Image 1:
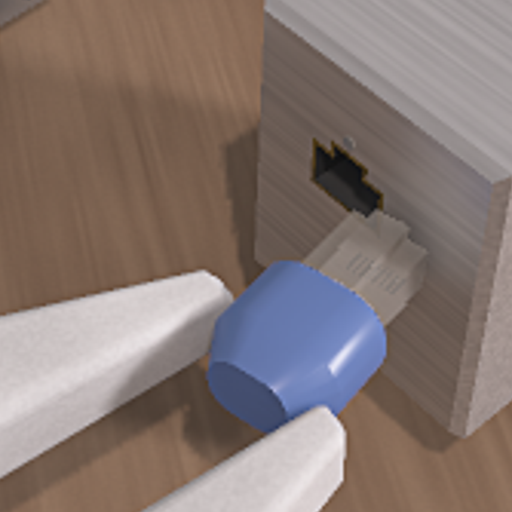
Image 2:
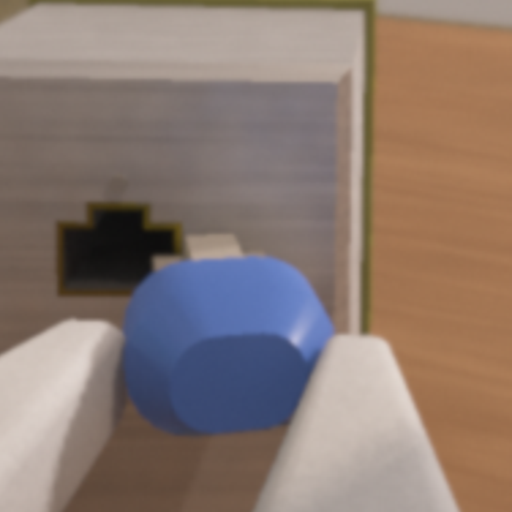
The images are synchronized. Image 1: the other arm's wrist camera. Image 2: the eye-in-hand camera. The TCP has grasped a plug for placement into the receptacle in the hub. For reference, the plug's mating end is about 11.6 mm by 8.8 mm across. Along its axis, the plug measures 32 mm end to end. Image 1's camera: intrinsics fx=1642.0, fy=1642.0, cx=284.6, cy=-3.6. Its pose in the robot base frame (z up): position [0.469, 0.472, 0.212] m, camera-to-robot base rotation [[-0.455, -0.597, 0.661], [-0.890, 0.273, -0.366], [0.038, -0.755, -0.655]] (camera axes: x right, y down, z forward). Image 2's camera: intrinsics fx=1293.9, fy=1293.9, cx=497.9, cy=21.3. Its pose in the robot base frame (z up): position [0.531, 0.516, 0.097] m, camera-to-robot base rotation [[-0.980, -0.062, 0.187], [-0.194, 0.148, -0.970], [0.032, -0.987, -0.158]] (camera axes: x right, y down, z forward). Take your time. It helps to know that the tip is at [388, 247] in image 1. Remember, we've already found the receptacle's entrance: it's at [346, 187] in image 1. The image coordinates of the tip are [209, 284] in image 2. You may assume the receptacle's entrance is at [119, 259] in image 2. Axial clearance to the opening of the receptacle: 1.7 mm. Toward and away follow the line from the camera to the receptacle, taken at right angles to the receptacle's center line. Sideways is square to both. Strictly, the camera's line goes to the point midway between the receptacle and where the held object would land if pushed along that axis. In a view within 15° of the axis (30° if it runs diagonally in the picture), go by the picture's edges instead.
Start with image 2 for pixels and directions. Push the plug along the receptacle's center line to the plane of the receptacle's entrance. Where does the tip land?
[211, 278]
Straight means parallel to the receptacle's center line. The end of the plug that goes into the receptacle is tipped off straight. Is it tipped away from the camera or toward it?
away
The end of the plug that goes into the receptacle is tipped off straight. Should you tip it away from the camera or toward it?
toward
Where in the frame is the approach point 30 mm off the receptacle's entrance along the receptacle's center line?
[44, 377]
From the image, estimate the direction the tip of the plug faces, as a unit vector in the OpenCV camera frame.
[-0.29, -0.07, 0.95]
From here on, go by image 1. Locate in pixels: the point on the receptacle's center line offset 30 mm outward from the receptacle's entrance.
[173, 302]
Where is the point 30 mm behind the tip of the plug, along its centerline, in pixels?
[256, 387]
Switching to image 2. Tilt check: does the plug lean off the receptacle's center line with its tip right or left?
left
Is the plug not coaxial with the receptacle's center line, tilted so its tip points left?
yes
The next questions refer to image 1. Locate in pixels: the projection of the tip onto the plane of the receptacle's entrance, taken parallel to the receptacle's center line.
[397, 240]
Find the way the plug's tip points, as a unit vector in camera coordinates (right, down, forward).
[0.56, -0.45, 0.69]
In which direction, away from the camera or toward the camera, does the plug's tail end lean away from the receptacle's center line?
toward
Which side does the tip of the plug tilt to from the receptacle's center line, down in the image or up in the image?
up
